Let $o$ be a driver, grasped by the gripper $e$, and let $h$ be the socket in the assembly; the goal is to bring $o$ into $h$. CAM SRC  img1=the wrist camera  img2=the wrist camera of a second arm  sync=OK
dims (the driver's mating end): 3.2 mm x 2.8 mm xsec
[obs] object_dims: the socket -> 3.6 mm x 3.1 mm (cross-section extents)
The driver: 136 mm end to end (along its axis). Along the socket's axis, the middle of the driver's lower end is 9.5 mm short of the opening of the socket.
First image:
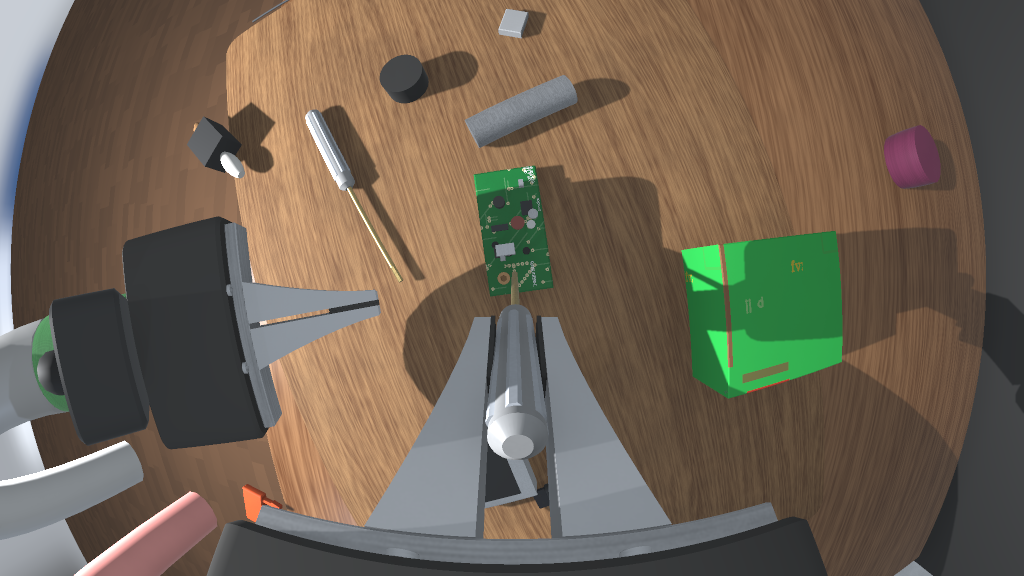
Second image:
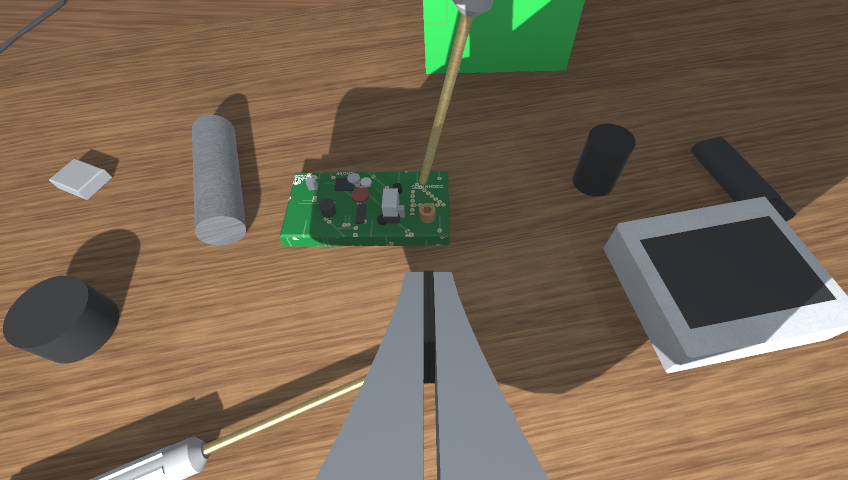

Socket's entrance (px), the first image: (503, 278)
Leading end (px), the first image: (514, 273)
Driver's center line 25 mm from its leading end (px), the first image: (514, 285)
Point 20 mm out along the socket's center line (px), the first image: (501, 278)
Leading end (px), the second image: (422, 182)
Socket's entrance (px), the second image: (427, 209)
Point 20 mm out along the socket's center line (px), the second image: (425, 176)
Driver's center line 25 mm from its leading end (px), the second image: (435, 134)
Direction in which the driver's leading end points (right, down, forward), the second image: [-0.18, 0.54, 0.82]
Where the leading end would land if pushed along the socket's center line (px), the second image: (423, 197)
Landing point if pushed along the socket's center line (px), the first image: (515, 273)
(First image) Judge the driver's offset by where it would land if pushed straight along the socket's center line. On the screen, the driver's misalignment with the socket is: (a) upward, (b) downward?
(a) upward
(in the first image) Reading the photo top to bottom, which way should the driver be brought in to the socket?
Toward the bottom
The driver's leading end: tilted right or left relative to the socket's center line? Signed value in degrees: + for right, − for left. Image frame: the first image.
-2
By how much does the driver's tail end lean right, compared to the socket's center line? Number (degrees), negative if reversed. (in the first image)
2
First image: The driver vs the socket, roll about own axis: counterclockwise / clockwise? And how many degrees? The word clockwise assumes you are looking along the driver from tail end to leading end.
Hard to tell from this view: probably between 28 degrees clockwise and 9 degrees counterclockwise. I'd look again from closer, or from another side.
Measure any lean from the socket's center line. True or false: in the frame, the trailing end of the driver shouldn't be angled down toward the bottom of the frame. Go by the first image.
True
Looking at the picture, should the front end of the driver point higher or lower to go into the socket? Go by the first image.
lower
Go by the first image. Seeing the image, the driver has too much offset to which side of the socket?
The right
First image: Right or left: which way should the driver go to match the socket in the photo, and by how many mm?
Left, 6.1 mm
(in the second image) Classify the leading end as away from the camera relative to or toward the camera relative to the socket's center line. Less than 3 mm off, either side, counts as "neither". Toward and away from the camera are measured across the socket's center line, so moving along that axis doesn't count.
Away
